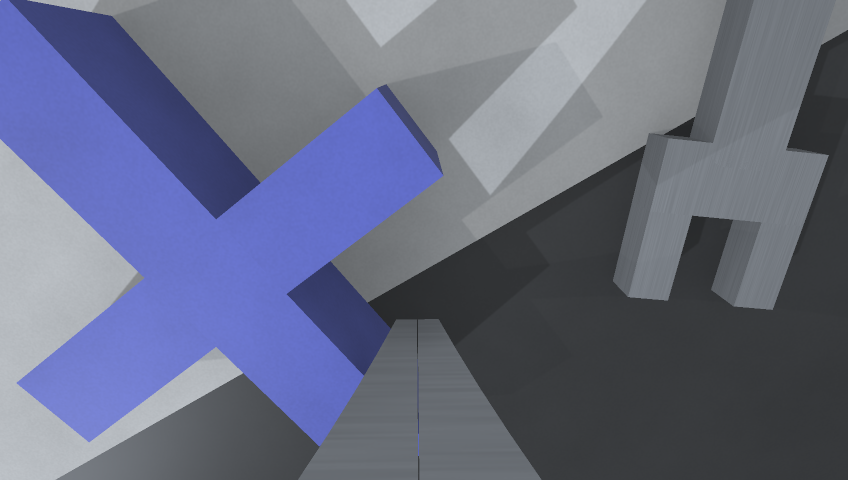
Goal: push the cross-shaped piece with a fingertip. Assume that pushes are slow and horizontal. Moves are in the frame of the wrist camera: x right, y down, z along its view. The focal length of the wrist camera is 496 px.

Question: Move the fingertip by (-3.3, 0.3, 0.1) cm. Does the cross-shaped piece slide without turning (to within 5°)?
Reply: No.

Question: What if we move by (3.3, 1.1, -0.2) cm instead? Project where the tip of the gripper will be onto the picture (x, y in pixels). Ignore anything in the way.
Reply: (543, 372)
